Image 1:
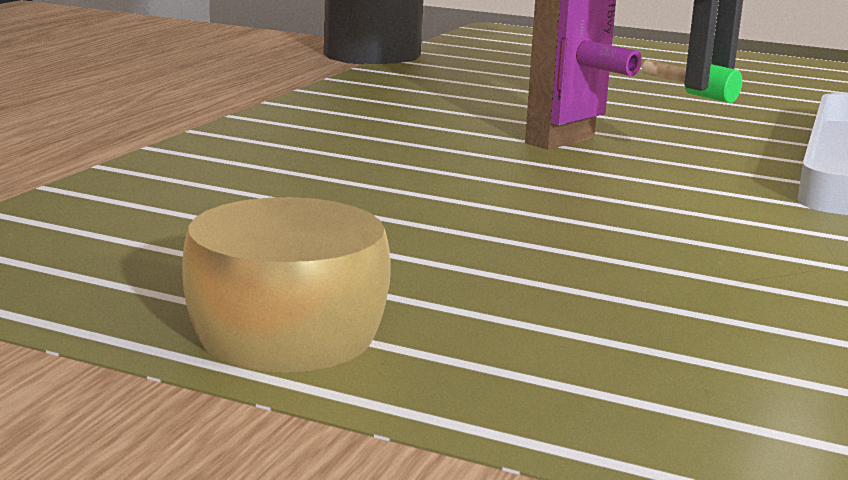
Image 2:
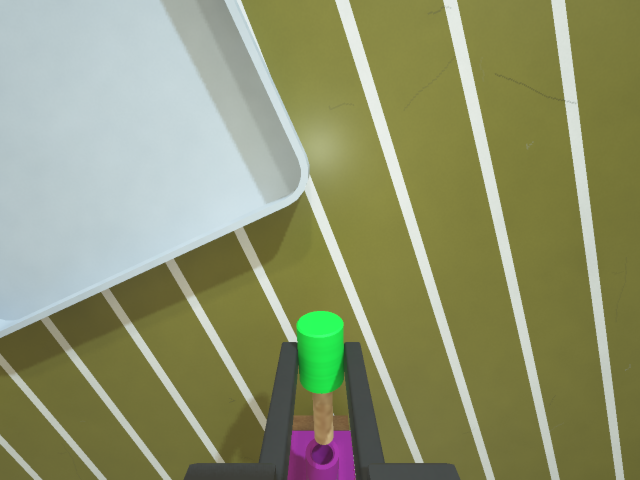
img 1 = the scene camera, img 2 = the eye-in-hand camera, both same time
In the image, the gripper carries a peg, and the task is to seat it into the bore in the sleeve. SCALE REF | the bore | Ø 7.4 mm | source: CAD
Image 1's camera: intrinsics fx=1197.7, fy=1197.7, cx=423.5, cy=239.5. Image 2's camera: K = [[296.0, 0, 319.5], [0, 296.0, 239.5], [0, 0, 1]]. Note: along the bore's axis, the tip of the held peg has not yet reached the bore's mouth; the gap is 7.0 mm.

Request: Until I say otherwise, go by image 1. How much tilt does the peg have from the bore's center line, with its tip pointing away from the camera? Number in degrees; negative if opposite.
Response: -2
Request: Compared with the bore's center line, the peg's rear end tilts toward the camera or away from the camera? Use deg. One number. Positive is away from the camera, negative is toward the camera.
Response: 2
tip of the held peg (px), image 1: (646, 67)
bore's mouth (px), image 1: (633, 63)
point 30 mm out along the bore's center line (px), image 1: (691, 75)
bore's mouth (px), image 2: (322, 452)
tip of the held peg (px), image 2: (323, 435)
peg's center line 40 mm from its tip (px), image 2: (320, 333)
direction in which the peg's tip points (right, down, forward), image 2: [0.03, 0.96, 0.28]
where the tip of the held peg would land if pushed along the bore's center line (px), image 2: (323, 451)
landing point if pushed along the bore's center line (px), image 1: (633, 64)
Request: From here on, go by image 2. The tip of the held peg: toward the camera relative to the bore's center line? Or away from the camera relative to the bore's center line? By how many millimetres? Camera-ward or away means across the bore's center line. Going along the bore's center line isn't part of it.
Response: away, 0.3 mm
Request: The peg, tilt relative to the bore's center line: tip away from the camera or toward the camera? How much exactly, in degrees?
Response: toward, 1 deg
